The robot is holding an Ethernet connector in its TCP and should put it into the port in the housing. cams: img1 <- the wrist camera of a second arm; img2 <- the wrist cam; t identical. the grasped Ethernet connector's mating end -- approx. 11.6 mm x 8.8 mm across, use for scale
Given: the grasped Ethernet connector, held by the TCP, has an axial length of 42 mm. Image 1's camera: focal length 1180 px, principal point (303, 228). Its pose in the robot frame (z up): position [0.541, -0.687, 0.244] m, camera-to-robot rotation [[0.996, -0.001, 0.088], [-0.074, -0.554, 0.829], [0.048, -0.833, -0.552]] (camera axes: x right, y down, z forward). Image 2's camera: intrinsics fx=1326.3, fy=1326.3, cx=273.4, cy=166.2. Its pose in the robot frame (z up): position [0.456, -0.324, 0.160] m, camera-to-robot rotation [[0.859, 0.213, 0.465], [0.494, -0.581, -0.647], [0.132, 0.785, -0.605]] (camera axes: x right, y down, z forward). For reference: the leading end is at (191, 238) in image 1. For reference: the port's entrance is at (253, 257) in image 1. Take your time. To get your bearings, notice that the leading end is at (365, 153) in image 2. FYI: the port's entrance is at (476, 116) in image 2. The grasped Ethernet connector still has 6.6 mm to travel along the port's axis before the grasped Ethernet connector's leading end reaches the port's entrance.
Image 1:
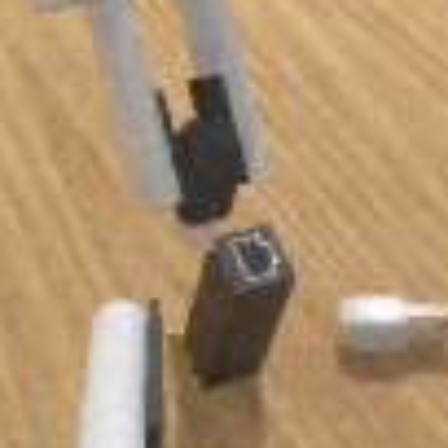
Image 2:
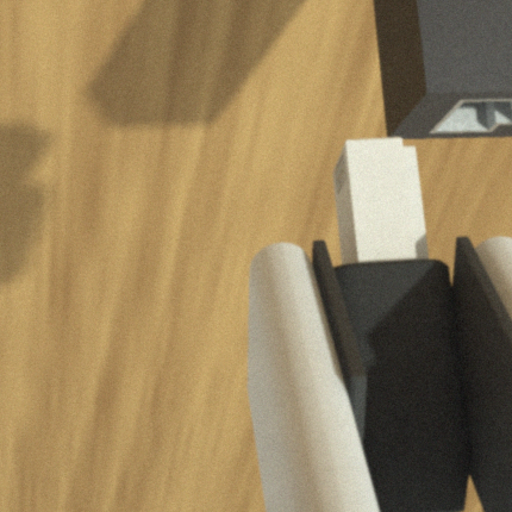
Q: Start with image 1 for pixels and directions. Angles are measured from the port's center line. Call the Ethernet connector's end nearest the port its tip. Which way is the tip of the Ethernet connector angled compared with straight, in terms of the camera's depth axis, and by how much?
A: Toward the camera, 2°
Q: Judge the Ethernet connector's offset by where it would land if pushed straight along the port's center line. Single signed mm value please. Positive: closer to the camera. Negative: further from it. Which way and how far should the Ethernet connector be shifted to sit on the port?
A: -4.0
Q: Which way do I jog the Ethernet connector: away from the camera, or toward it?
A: away
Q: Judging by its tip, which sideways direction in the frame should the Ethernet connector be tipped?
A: Left
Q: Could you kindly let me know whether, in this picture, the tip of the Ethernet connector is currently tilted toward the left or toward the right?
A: The tip is tilted toward the right.
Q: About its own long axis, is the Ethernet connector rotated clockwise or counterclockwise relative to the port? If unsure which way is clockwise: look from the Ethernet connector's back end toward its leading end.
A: counterclockwise
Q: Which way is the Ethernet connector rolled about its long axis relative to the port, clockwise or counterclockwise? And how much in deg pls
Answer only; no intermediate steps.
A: counterclockwise, 4°
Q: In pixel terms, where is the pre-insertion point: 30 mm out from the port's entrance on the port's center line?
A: (274, 193)
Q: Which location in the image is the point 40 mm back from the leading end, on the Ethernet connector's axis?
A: (211, 138)
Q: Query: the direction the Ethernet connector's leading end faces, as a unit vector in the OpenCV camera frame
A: [-0.19, 0.62, 0.76]
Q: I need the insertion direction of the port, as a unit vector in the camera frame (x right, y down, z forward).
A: [-0.22, 0.58, 0.79]
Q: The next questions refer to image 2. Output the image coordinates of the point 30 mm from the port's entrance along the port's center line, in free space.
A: (504, 349)
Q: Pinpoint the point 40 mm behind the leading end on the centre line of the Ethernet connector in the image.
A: (403, 496)
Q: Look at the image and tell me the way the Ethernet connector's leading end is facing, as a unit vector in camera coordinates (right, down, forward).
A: [-0.08, -0.95, 0.31]
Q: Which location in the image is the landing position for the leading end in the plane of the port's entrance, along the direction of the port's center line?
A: (360, 101)
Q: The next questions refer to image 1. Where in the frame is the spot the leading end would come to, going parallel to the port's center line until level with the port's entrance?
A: (188, 251)
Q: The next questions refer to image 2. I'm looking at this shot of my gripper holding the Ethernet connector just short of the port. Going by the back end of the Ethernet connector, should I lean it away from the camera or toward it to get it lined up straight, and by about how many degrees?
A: Away from the camera, 3°
